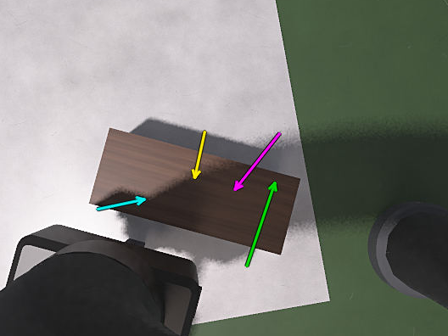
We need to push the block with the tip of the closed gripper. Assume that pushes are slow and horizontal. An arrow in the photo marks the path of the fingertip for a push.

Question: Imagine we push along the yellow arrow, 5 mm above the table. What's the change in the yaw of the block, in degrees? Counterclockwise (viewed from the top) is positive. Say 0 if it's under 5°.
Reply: 0
